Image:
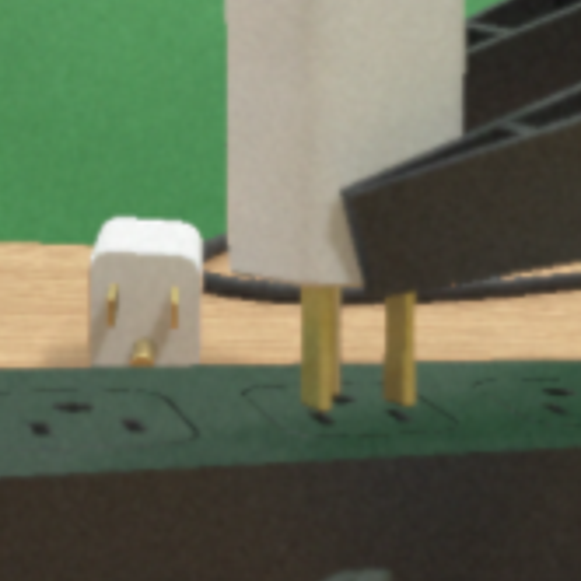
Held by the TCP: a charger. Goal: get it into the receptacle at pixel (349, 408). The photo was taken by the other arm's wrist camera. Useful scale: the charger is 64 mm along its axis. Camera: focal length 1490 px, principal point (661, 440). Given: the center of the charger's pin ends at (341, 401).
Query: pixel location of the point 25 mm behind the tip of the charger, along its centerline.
(342, 224)
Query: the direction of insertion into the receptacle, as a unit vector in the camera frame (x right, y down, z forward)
[-0.11, 0.96, 0.26]
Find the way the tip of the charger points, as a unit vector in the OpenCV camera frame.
[-0.04, 0.99, 0.16]
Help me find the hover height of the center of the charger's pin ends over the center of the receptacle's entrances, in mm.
7.7
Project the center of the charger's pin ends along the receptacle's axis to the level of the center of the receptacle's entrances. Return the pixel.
(338, 453)
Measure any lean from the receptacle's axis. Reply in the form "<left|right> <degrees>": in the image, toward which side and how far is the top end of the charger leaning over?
left 3
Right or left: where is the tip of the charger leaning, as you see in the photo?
right
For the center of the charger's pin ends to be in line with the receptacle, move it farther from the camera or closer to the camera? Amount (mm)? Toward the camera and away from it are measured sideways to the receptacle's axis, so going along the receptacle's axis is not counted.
25.8 mm farther
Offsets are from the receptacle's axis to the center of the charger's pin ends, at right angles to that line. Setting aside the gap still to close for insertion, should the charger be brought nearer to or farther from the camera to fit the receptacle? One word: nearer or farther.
farther
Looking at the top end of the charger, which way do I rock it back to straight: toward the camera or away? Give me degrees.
Toward the camera, 6°
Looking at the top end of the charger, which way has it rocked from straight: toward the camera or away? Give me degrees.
Away from the camera, 6°
